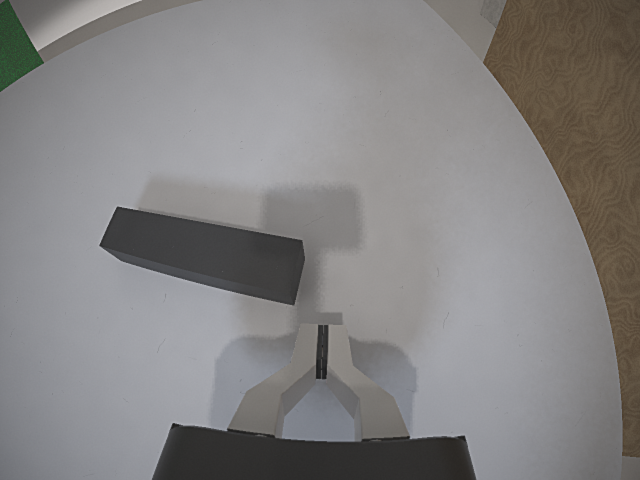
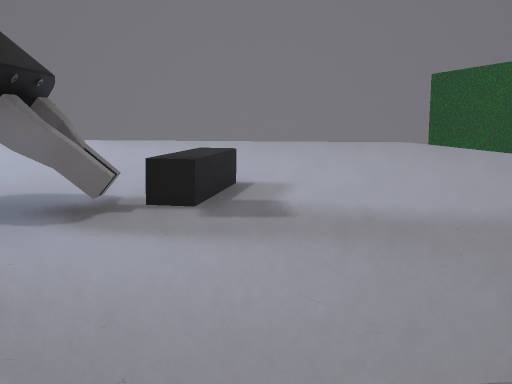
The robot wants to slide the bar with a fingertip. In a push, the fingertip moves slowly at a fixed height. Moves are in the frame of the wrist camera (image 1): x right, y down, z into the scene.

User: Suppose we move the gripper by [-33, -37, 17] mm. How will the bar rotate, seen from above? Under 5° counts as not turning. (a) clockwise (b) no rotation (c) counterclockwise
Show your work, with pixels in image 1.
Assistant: The push goes from [322, 335] to [260, 258].
In image 1, it goes mostly up.
The center of mass is at [193, 252].
The push's line passes right of the center of mass.
Pushing up, right of the center of mass, turns it counterclockwise.
Answer: c

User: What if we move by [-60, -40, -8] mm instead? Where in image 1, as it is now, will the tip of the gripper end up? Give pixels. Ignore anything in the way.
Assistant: [194, 252]

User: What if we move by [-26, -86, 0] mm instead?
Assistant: [269, 158]
